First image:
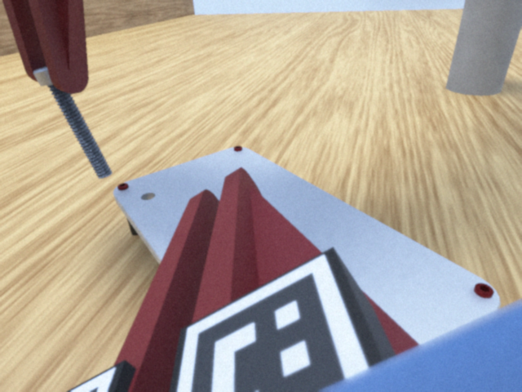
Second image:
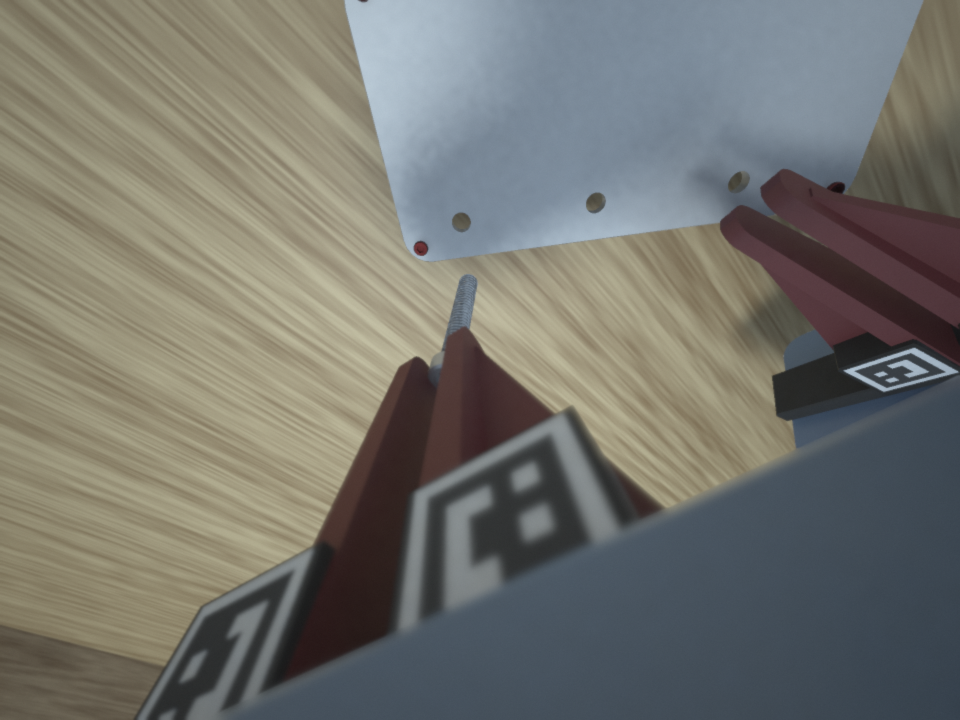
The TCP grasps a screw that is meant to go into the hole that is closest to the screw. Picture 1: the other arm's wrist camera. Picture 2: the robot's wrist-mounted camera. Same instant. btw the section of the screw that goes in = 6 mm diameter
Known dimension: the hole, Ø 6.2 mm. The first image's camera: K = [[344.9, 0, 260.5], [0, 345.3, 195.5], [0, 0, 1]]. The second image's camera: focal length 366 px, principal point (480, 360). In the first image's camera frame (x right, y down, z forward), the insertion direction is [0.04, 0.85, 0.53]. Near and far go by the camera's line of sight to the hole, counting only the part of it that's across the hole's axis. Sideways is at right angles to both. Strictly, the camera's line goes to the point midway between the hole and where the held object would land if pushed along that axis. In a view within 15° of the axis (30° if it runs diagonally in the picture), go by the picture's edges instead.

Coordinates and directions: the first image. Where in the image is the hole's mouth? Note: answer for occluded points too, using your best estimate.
(148, 196)

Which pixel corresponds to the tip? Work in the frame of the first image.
(105, 175)

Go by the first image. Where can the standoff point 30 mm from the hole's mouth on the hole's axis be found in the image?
(131, 132)

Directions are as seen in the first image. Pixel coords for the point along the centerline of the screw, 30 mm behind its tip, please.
(65, 102)

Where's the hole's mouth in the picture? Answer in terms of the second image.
(461, 222)

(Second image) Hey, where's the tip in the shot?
(468, 281)

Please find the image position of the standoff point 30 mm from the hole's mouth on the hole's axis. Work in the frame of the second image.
(455, 250)

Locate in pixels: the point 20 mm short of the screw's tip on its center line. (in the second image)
(460, 320)

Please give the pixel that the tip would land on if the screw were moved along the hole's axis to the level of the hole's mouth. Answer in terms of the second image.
(470, 264)

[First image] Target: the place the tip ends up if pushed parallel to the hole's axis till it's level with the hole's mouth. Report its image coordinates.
(116, 208)

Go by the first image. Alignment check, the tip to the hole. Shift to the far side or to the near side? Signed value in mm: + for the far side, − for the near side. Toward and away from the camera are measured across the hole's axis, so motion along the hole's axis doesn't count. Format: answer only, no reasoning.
3

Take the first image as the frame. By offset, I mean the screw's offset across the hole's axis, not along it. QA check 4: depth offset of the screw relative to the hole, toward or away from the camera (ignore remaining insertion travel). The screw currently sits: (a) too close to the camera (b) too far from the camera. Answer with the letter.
a

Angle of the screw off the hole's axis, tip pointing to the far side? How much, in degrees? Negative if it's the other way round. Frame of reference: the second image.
-10.2

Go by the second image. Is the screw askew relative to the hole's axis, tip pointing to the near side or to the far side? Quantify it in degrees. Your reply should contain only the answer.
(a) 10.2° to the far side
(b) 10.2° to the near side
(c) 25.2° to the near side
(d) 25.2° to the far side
b

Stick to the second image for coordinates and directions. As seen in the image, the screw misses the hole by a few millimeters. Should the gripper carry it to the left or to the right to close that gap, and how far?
To the left, 5 mm

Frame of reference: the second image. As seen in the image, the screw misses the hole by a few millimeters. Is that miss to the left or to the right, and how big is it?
To the right, 5 mm
